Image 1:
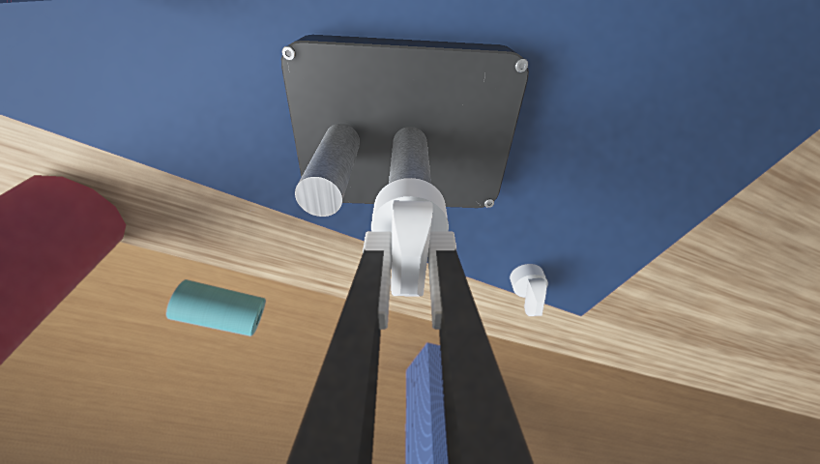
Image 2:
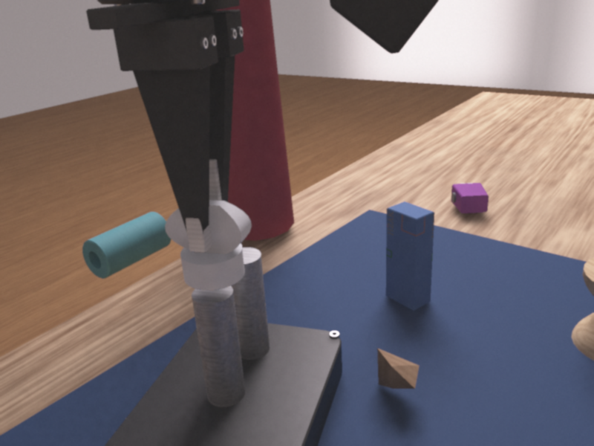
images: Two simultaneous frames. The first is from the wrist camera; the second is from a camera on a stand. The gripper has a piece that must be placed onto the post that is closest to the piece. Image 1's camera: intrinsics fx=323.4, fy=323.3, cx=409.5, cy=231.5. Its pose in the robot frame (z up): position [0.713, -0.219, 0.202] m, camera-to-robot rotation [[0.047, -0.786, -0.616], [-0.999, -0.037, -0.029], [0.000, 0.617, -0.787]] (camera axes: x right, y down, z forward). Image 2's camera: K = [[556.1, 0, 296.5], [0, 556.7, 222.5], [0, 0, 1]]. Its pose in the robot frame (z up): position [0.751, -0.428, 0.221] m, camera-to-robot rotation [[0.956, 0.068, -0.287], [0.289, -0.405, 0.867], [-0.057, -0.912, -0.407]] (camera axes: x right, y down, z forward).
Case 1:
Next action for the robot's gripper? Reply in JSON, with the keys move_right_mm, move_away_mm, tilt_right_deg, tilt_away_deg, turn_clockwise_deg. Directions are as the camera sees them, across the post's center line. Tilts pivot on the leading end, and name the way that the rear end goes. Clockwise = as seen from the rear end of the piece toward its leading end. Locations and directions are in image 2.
{"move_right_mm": -2.2, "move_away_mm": 1.0, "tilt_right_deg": 0, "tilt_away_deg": 0, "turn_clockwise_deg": 0}
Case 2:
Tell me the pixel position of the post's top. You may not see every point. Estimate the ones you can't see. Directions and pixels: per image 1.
[410, 201]
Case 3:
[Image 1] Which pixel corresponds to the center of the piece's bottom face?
[409, 209]
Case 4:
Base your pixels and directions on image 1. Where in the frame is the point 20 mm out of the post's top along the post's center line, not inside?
[410, 229]
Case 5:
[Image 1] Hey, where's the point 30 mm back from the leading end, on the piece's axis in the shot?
[409, 260]
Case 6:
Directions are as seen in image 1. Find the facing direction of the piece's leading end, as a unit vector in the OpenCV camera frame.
[0.00, -0.62, 0.79]
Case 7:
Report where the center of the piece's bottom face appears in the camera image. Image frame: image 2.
[214, 275]
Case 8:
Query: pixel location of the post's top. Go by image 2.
[212, 292]
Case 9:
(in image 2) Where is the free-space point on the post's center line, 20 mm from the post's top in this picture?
[207, 255]
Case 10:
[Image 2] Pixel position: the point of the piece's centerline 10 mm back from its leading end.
[212, 256]
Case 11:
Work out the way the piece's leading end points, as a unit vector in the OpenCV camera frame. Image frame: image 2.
[0.06, 0.91, 0.41]
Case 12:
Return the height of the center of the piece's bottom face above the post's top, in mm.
10 mm
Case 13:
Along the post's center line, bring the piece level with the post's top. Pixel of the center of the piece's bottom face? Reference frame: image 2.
[217, 293]
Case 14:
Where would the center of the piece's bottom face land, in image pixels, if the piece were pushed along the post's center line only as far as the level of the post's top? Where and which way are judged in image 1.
[409, 196]
